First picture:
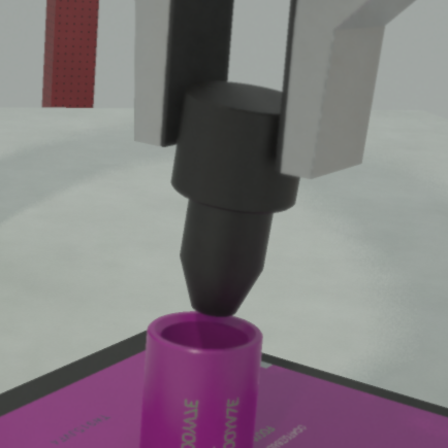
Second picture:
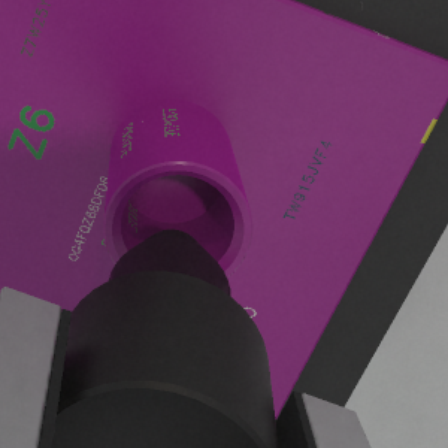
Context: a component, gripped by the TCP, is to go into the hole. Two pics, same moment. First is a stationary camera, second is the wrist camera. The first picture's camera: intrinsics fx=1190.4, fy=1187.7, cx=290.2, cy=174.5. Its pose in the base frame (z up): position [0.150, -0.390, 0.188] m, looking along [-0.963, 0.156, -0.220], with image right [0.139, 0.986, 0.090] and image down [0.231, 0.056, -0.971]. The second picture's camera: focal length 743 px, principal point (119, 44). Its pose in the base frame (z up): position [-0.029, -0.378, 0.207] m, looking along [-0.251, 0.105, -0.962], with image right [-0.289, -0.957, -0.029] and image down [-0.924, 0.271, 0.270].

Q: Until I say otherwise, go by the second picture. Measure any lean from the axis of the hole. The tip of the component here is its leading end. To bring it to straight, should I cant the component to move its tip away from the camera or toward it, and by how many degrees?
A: Tip toward the camera, 3°
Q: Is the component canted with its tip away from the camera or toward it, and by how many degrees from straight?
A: Tip away from the camera, 3°
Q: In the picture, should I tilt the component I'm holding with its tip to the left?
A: Yes
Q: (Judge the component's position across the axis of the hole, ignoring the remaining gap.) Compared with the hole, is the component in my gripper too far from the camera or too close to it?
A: It's too far from the camera.
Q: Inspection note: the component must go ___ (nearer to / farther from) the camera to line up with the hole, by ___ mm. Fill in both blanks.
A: Nearer to, 2 mm
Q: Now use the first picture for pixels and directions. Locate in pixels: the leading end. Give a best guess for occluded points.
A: (213, 307)
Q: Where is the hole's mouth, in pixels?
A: (205, 330)
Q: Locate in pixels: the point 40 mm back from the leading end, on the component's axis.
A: (243, 130)
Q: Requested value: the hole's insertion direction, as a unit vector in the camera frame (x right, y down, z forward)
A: [-0.09, 0.97, 0.22]
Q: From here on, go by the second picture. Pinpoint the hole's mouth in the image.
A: (177, 231)
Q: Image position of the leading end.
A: (172, 257)
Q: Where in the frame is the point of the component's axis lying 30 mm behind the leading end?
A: (160, 383)
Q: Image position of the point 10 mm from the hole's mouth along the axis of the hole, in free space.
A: (180, 264)
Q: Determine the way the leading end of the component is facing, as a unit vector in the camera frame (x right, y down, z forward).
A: [0.12, -0.23, 0.97]
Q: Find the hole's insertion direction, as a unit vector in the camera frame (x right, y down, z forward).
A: [0.03, -0.27, 0.96]
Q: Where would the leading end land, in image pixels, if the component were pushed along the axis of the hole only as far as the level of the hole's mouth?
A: (171, 242)
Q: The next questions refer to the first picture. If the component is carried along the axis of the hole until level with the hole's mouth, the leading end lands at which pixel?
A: (212, 327)
